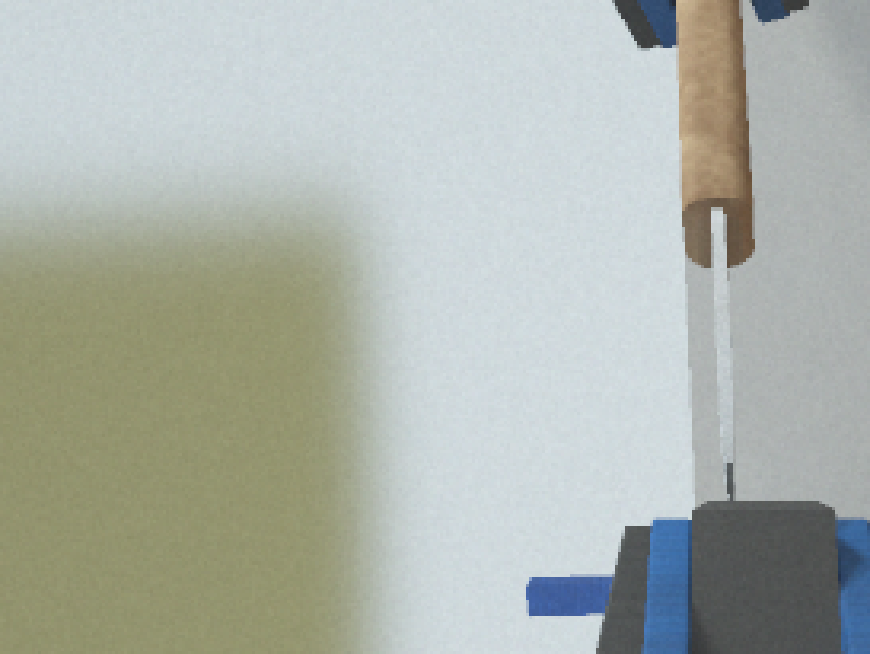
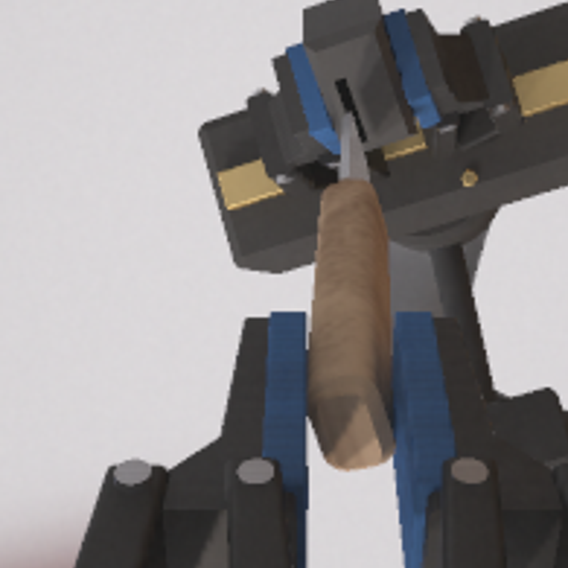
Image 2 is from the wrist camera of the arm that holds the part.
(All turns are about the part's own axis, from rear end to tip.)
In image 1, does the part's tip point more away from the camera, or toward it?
toward
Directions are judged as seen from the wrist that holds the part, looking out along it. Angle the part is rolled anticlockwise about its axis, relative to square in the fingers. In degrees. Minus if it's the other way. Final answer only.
+17.0
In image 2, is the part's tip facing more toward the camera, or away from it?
away
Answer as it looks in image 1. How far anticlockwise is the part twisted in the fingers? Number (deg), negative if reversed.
-17.0
